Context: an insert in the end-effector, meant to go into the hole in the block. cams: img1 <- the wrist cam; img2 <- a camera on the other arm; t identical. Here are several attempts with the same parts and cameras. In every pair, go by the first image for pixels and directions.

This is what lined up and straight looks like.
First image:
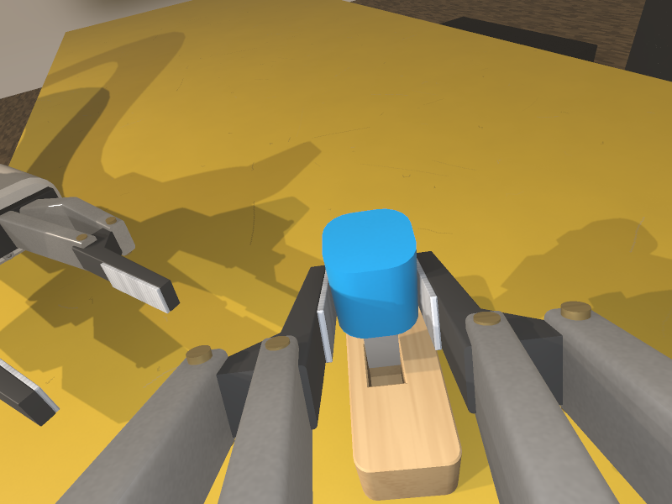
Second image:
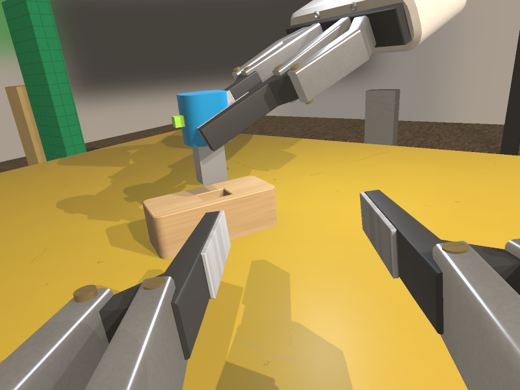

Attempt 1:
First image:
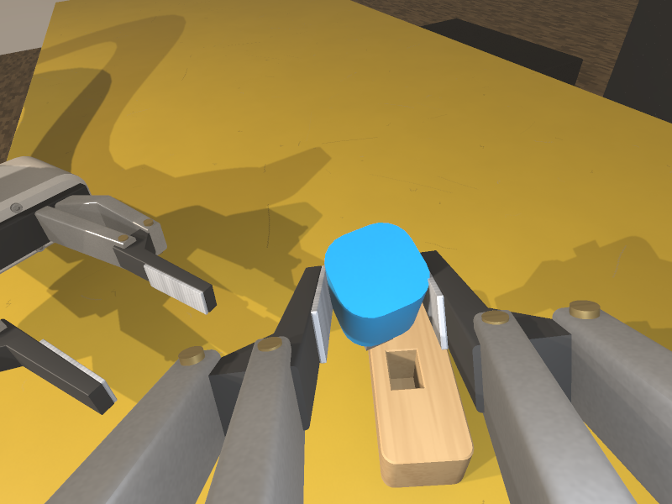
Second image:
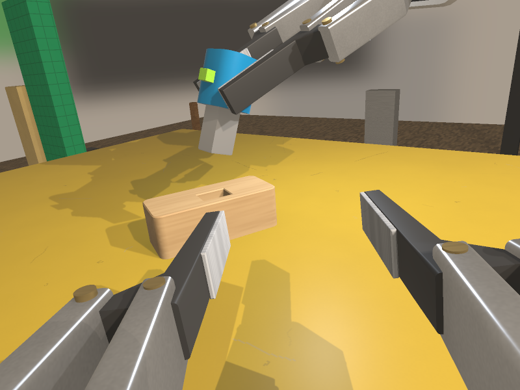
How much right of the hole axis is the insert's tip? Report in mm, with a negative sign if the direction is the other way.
-13.6

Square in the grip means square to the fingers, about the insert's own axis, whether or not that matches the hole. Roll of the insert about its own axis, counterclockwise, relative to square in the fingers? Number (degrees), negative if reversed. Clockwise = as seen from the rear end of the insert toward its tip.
18

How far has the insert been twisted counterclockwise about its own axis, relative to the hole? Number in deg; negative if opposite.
20

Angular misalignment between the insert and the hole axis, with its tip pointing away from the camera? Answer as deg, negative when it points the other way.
19
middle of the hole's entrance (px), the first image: [404, 368]
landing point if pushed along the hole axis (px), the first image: [371, 367]

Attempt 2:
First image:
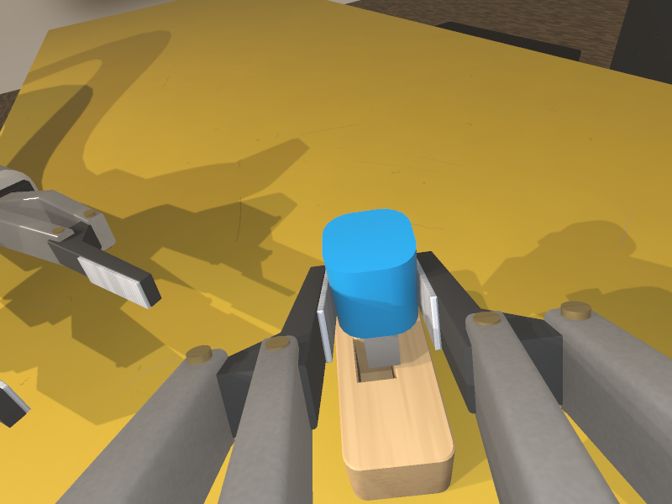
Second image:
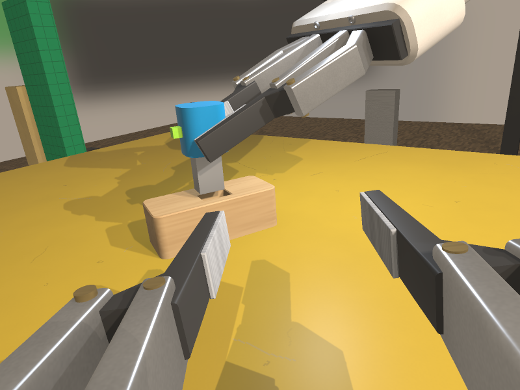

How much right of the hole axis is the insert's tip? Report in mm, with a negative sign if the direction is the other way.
3.1

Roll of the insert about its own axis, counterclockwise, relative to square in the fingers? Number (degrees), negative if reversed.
0

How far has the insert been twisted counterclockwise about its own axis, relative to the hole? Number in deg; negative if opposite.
-1

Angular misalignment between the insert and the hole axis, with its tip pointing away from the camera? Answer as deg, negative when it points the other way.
0

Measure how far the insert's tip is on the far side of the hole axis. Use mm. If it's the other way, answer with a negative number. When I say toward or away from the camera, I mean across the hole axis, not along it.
1.4
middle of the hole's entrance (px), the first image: [374, 356]
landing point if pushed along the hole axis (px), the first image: [382, 352]

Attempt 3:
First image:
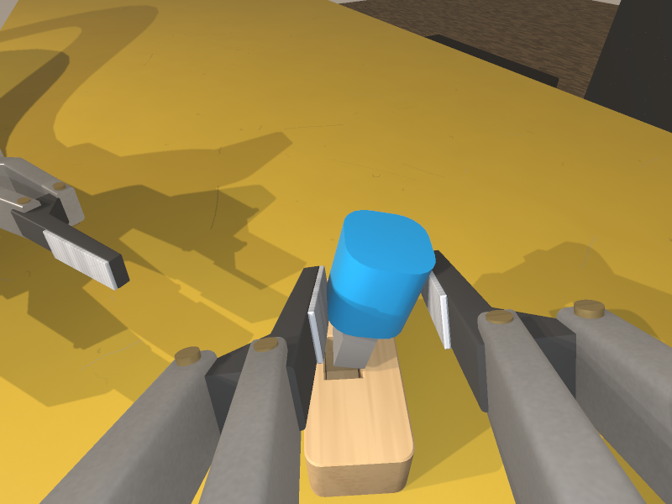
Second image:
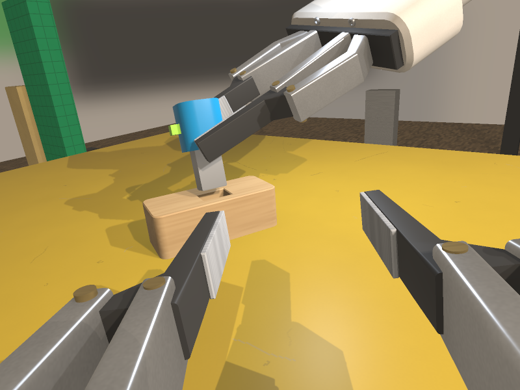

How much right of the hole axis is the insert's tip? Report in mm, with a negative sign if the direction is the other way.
1.7

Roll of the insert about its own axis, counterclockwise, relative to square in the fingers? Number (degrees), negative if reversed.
0

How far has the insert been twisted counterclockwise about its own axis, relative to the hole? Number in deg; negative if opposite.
-1

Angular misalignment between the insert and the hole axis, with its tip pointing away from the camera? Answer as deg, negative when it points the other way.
0

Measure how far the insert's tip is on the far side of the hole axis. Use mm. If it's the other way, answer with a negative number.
0.1
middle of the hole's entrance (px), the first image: [342, 355]
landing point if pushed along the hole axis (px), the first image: [347, 355]

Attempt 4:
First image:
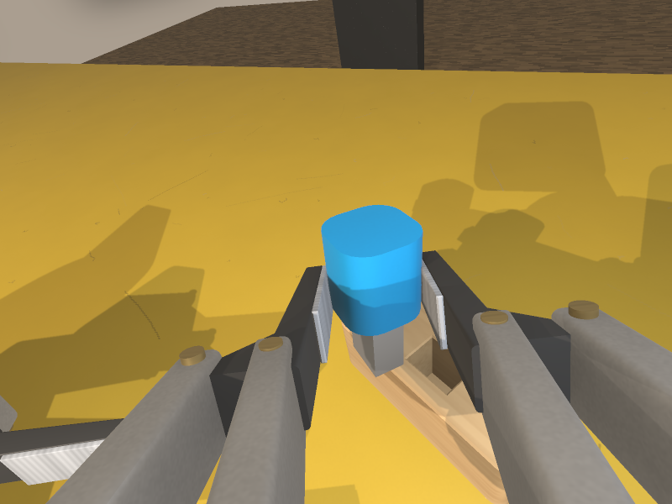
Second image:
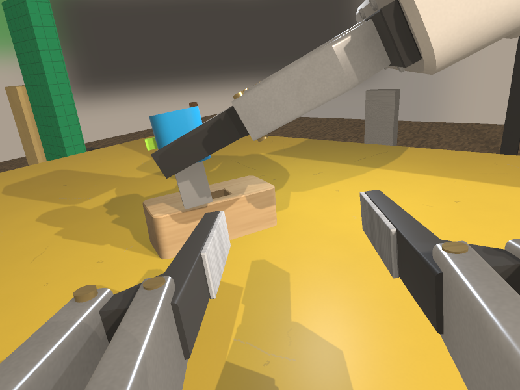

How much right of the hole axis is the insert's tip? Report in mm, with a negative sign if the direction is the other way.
-20.1

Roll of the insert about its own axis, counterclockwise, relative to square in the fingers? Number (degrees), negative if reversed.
25

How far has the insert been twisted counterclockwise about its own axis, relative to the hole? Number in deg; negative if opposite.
-11

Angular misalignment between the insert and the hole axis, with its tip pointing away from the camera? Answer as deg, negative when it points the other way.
-8

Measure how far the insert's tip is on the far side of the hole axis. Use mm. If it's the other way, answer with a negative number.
1.7
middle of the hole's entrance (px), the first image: [439, 363]
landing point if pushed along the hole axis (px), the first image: [378, 360]

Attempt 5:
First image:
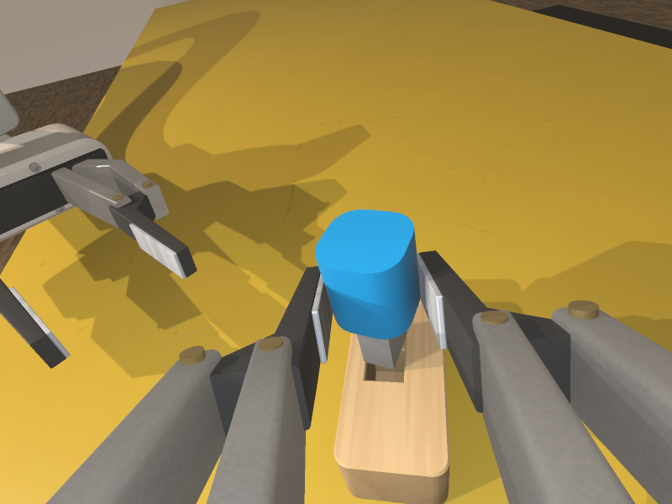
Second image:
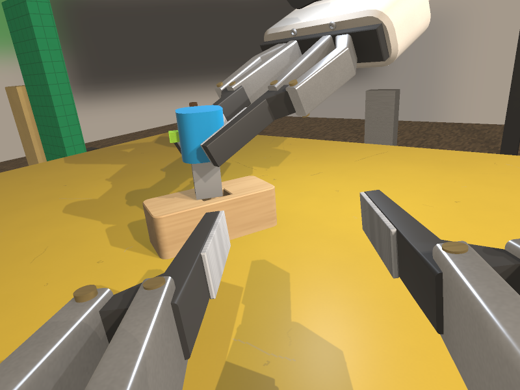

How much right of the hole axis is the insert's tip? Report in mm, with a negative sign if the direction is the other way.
0.7

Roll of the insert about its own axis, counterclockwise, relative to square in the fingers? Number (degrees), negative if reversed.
-25

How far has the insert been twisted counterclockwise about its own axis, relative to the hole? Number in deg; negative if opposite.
-15

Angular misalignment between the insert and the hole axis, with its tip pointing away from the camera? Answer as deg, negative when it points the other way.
0

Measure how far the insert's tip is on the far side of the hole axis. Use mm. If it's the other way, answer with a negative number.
3.2
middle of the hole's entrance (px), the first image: [385, 357]
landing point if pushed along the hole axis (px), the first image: [386, 348]
